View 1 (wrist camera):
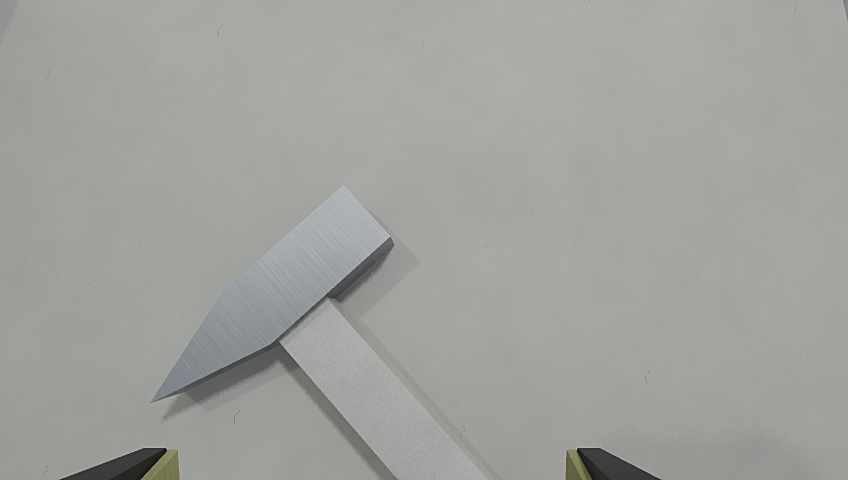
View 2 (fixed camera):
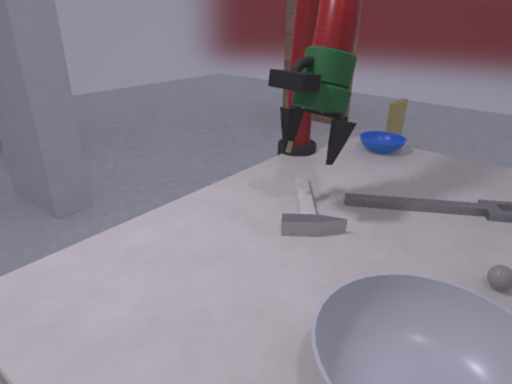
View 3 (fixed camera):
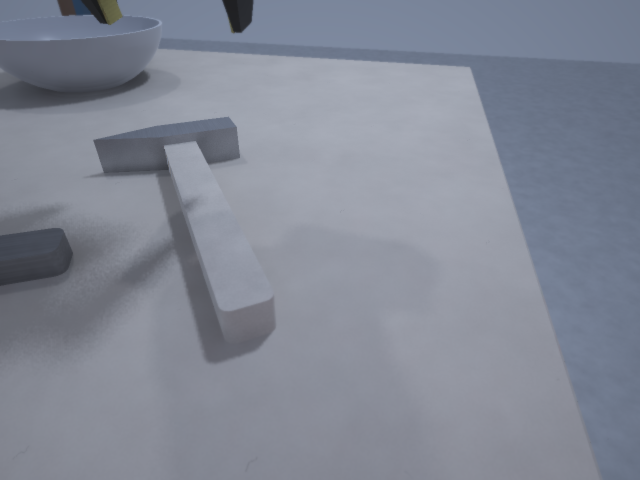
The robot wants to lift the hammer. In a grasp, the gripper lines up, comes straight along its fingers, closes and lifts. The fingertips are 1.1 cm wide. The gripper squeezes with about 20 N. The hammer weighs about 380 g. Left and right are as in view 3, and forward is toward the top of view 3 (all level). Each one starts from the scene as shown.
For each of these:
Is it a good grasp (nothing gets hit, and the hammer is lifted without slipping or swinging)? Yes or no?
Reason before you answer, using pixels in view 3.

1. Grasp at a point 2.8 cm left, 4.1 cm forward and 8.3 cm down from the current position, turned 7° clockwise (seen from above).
Open fingertips: (137, 139) and (216, 156)
Their height above the table: 1.3 cm
Way in: clear.
The fingers overlap it by 1.3 cm from their tips.
They meet a corner or a slope.
That's too steep for friction to hold.
Answer: No

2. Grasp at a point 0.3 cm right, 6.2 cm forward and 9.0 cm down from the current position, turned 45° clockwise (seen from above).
Open fingertips: (212, 130) and (239, 162)
Their height above the table: 0.6 cm
Way in: clear.
The fingers overlap it by 2.0 cm from their tips.
Width at the pads: 2.4 cm
Once gripped, the pads press on it head-on.
Weight: about 380 g
Center of mass: (185, 150)
The pads can hold that.
Answer: Yes
